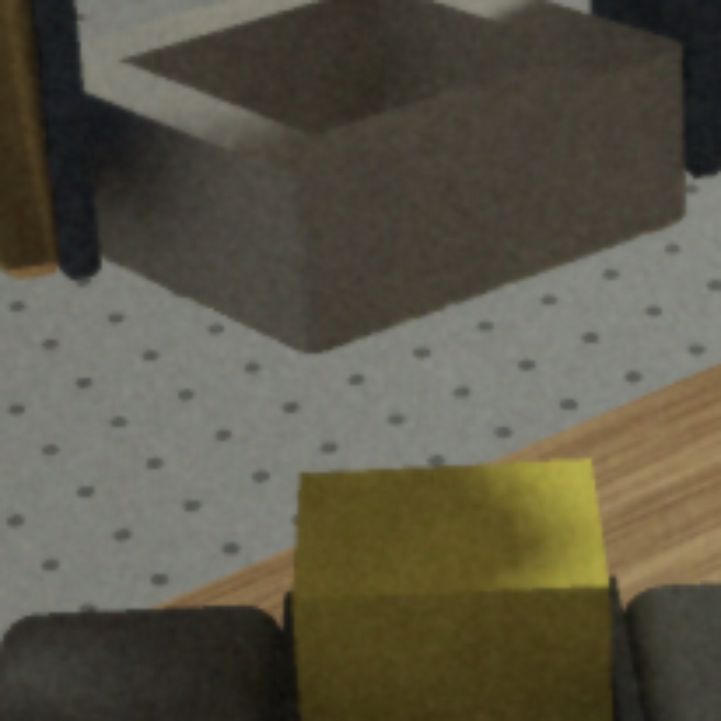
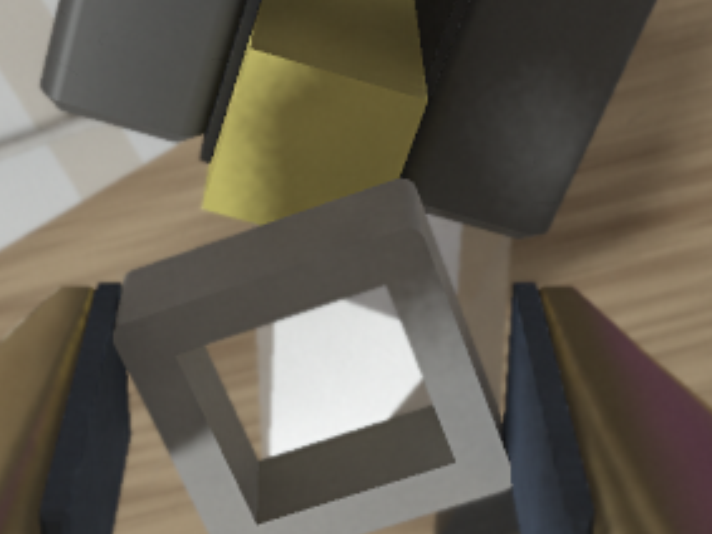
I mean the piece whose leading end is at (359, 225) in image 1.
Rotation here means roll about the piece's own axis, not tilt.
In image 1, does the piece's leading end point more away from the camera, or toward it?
away
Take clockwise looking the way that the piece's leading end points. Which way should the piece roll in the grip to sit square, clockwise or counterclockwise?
clockwise
